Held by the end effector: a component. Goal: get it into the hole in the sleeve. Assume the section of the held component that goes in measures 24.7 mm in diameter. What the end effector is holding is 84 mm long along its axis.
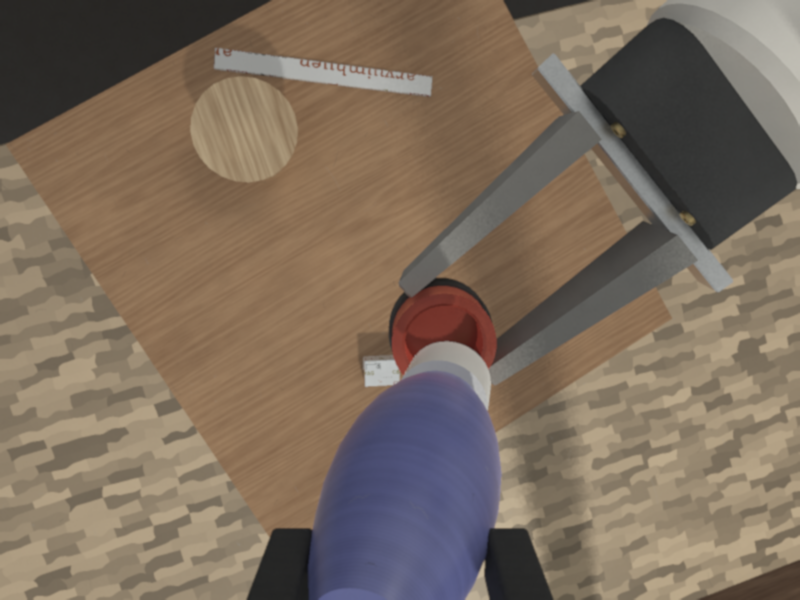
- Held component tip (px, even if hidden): (449, 379)
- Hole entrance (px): (444, 344)
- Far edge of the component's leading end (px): (458, 414)
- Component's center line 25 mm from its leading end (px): (435, 420)
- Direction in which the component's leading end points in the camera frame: [0.23, -0.25, 0.94]
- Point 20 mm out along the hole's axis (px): (450, 365)
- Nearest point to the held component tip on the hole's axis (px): (450, 365)
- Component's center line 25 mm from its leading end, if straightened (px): (459, 417)
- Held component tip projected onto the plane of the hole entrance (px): (443, 357)

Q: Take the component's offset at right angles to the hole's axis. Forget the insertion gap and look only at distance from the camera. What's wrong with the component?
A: Too far from the camera.

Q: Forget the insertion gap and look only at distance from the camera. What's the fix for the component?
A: Move it toward the camera.

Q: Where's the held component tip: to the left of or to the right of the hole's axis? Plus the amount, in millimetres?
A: 1.5 mm left

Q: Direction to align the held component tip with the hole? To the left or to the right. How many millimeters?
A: 1.5 mm right

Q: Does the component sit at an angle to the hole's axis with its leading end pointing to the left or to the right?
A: Right
